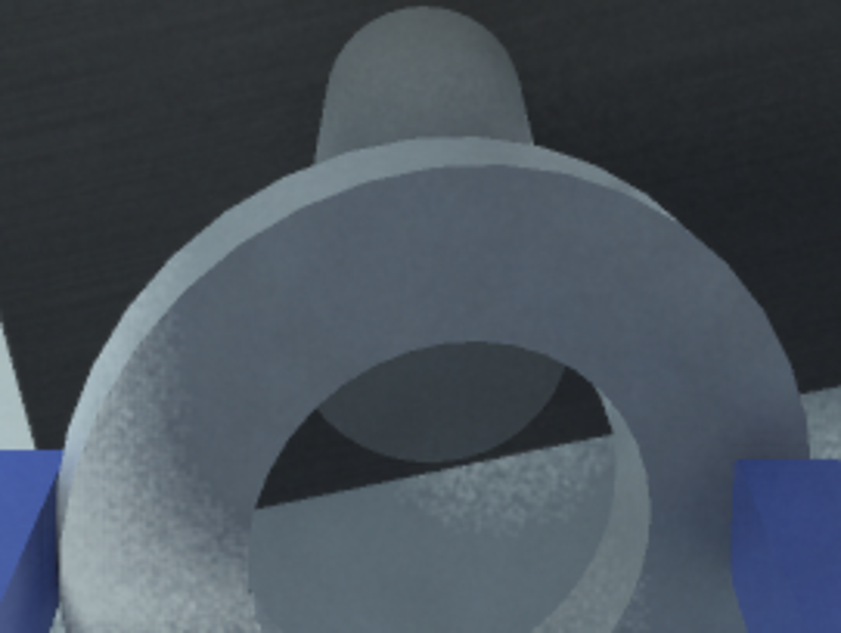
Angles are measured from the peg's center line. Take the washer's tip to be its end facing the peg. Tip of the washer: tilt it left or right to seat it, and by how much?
Right by 13.7°
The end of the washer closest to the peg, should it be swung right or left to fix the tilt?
It should be swung right.
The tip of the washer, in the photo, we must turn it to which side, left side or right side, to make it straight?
right
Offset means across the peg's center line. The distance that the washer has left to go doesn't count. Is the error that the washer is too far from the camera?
Yes
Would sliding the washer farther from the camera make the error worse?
Yes
